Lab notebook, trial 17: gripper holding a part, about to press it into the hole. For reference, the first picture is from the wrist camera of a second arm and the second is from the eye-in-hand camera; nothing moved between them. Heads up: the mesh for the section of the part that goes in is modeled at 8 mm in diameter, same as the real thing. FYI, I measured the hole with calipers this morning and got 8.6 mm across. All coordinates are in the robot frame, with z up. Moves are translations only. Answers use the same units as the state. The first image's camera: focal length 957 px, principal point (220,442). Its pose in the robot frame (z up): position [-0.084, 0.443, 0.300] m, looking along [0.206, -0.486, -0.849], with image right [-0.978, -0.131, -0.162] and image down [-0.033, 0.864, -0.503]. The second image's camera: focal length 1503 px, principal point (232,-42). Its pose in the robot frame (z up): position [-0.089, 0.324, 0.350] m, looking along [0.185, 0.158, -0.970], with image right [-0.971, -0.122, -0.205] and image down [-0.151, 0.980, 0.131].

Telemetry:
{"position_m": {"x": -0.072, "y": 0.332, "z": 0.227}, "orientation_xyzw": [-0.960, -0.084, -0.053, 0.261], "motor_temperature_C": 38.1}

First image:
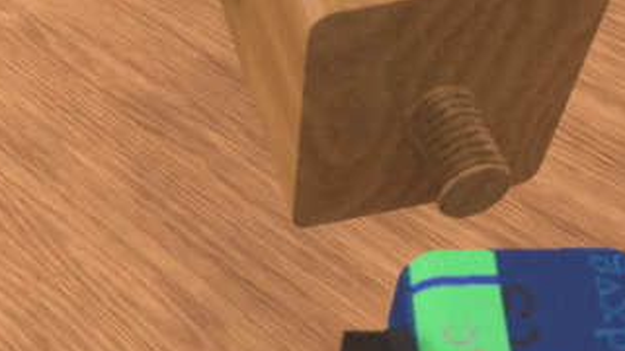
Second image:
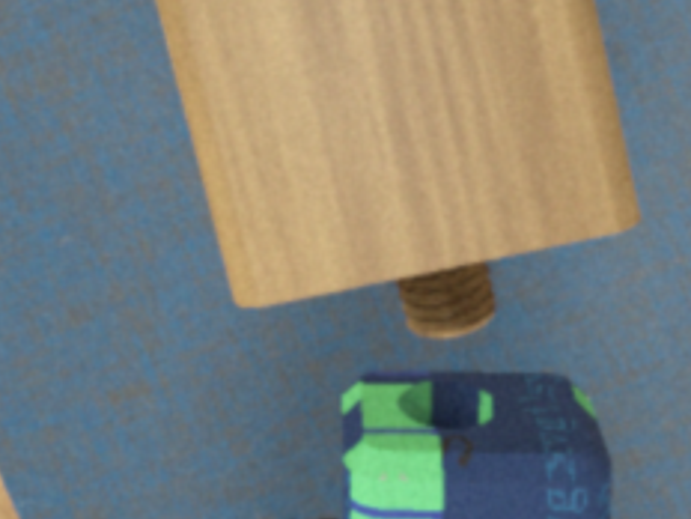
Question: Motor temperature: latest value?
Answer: 38.1 C
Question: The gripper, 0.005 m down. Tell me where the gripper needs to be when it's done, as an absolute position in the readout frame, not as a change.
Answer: {"x": -0.072, "y": 0.332, "z": 0.222}
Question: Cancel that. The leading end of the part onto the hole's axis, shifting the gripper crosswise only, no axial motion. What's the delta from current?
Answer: {"x": 0.001, "y": 0.000, "z": -0.004}
